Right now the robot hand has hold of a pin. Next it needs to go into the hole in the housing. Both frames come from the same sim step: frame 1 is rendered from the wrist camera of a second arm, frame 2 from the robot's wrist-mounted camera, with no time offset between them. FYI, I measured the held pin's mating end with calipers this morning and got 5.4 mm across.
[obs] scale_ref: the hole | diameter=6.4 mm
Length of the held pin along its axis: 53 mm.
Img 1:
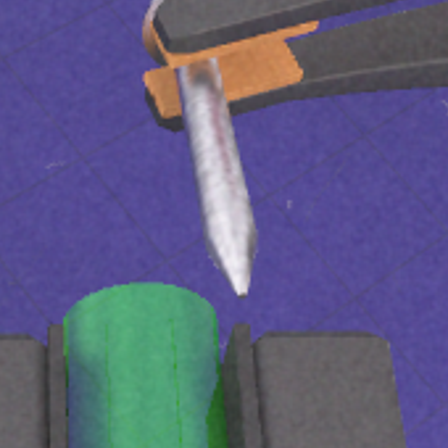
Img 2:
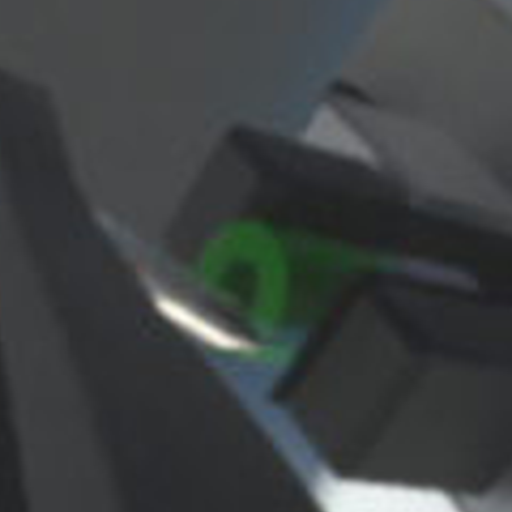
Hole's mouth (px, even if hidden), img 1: [139, 326]
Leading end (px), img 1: [242, 296]
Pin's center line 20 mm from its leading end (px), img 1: [218, 175]
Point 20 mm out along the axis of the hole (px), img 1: [129, 160]
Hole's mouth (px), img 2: [237, 288]
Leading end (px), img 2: [262, 346]
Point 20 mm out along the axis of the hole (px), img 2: [94, 259]
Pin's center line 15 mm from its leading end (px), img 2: [177, 294]
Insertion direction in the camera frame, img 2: [0.81, 0.22, 0.54]
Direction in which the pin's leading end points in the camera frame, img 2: [0.65, 0.44, 0.62]
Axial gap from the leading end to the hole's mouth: 3.2 mm
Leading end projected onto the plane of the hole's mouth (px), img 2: [284, 350]
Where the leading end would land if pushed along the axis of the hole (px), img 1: [245, 324]
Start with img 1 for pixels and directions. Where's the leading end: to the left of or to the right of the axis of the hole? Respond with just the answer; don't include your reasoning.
Right
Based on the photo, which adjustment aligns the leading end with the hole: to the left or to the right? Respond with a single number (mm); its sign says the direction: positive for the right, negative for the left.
-10.0
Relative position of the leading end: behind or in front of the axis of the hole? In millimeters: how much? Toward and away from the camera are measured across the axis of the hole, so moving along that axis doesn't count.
1.5 mm behind
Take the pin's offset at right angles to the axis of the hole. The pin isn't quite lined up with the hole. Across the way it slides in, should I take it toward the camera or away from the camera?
toward
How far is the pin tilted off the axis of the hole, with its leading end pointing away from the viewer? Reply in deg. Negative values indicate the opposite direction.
-16
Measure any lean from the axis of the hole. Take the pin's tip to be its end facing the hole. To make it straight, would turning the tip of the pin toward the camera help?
No
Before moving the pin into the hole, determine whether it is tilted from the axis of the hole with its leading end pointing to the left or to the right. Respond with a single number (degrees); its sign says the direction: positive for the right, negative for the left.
3
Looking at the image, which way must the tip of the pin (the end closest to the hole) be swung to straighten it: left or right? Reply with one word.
left
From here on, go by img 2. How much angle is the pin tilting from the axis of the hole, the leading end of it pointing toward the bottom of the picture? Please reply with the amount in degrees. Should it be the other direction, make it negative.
14
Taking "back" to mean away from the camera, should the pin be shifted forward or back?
back
